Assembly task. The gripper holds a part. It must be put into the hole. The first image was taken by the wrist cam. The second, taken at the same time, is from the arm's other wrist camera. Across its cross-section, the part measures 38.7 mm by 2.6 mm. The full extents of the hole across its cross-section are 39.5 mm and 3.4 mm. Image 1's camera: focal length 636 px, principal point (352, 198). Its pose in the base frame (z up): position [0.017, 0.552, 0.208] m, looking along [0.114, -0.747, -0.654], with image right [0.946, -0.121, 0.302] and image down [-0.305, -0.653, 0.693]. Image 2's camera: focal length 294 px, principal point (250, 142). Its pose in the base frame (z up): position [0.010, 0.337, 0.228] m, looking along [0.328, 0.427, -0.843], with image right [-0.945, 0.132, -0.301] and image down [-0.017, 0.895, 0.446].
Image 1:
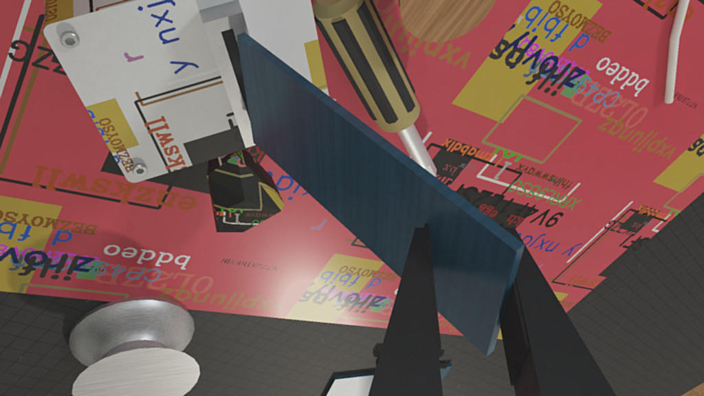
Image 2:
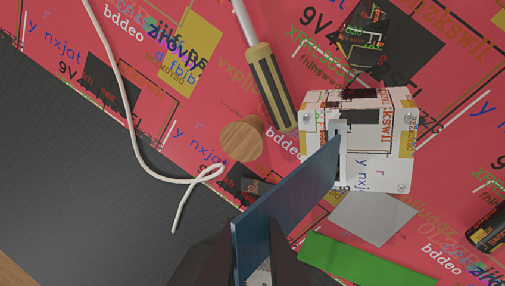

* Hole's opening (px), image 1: (244, 86)
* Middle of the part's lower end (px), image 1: (248, 91)
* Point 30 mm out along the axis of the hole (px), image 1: (265, 150)
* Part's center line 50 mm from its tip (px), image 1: (357, 182)
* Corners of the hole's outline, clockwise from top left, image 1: (220, 31), (232, 28), (264, 132), (254, 135)
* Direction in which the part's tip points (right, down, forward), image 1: [-0.64, -0.55, 0.54]
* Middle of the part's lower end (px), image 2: (335, 160)
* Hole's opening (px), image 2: (337, 156)
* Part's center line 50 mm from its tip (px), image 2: (295, 199)
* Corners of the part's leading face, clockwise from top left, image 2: (337, 133), (341, 134), (334, 185), (330, 184)
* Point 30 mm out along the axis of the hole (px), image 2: (334, 181)
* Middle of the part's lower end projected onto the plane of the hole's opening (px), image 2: (336, 157)
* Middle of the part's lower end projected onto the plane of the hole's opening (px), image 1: (246, 83)
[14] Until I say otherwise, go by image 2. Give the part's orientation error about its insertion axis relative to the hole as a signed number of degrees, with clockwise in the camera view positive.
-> 7°
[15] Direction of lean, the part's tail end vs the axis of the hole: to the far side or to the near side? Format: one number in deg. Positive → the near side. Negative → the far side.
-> 0
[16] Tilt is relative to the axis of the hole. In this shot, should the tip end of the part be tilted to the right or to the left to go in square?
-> It should be tilted to the left.
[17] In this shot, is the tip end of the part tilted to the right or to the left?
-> It's tilted to the right.
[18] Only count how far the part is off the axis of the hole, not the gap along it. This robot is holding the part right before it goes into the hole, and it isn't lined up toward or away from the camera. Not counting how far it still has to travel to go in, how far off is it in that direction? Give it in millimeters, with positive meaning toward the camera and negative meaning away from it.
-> -1 mm
